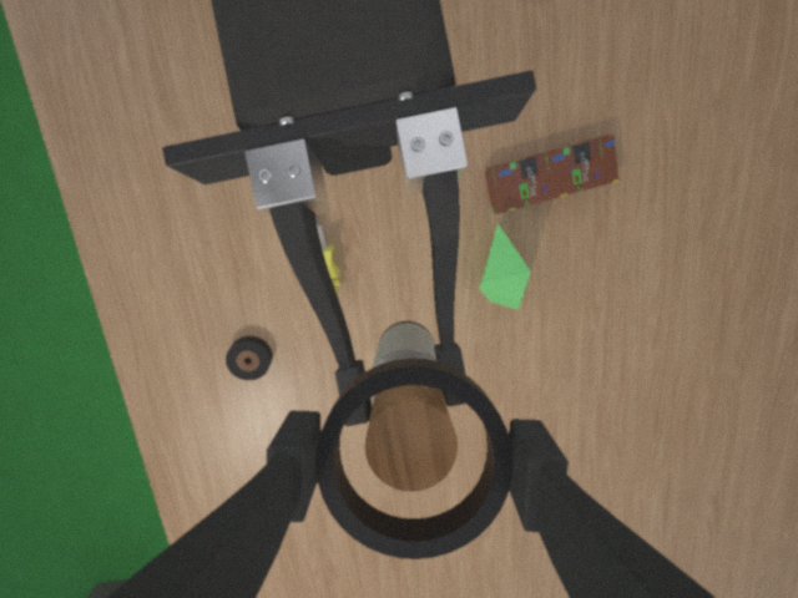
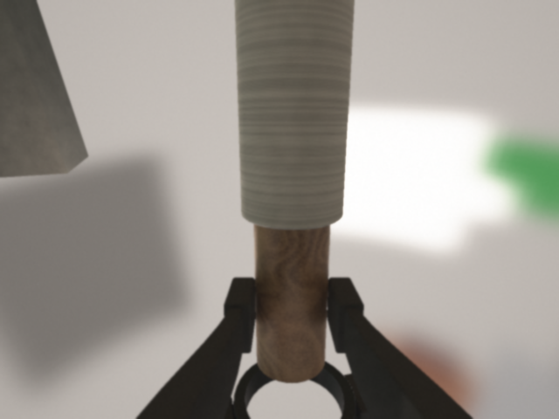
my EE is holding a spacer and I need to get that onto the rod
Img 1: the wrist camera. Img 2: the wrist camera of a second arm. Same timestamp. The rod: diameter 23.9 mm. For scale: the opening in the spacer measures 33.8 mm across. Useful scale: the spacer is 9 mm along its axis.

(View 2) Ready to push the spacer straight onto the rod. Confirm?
Not yet. Move the spacer 4.5 mm away from the viewer. Then push it straight on.
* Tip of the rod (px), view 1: (411, 446)
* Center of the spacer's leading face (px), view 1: (413, 447)
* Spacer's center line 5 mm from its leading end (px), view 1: (413, 456)
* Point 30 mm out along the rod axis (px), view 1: (414, 510)
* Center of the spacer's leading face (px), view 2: (294, 394)
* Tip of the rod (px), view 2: (290, 356)
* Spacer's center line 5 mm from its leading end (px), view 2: (294, 406)
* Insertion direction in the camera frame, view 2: [0.00, -0.97, -0.25]
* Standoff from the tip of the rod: 11.7 mm
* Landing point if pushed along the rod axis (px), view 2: (294, 365)
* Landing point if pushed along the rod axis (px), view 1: (412, 428)
